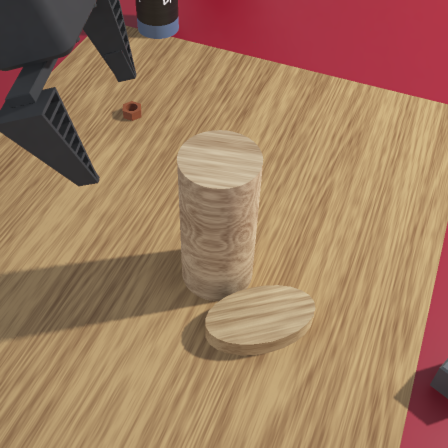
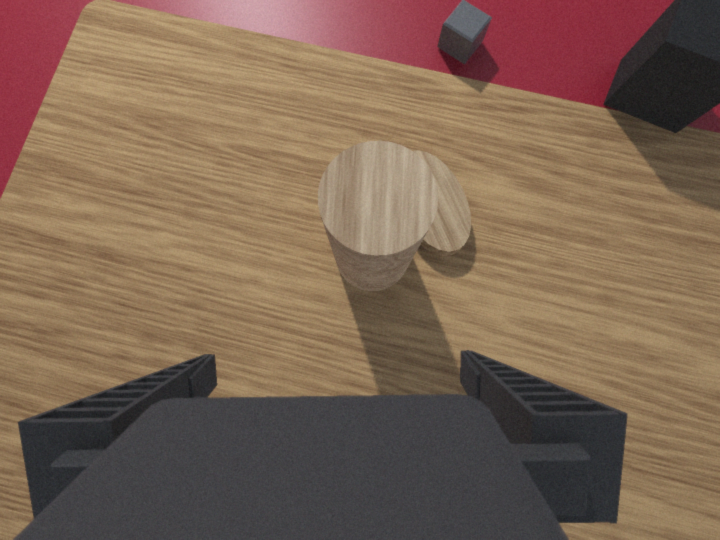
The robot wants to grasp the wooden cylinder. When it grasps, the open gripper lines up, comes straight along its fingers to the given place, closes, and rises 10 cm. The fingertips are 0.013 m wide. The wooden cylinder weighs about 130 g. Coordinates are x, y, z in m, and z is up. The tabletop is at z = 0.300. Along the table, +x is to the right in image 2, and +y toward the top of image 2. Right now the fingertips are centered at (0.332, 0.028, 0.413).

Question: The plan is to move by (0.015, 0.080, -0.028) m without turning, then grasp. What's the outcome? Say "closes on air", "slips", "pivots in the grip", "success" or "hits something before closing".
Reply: success

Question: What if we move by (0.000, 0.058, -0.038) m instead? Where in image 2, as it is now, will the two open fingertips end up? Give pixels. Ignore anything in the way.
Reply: (250, 246) and (437, 243)

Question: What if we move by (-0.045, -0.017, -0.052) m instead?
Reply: (161, 398) and (348, 395)

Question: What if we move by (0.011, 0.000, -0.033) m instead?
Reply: (265, 365) and (468, 362)

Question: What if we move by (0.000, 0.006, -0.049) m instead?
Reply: (251, 351) and (437, 349)
